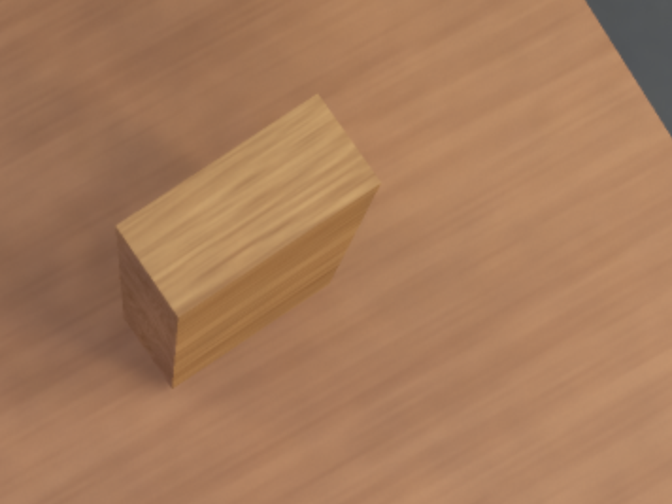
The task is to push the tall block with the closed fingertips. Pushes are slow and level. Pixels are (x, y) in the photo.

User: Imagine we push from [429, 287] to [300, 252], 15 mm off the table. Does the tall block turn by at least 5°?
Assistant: Yes

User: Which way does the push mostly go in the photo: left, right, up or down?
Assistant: left
